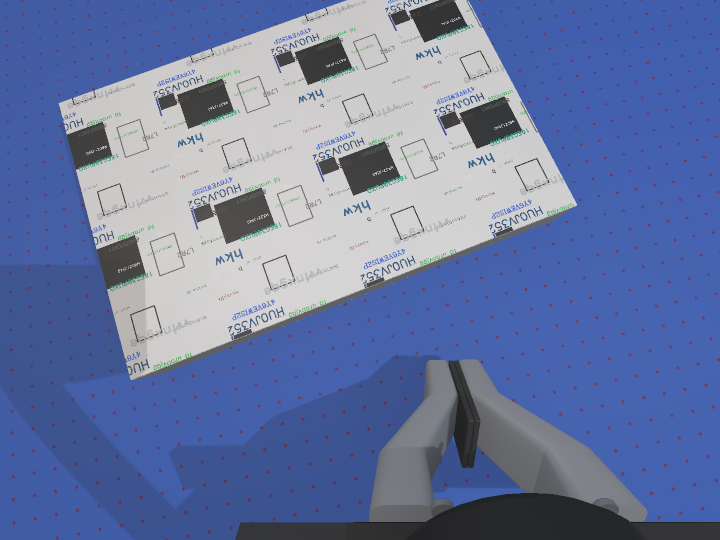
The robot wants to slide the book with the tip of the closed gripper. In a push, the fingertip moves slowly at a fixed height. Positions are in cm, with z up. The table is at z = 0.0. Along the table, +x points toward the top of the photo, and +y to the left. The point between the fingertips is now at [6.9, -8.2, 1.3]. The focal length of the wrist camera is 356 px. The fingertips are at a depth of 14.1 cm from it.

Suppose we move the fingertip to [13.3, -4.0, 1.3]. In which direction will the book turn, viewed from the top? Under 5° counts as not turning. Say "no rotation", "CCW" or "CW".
no rotation

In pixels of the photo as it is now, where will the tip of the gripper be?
[345, 225]
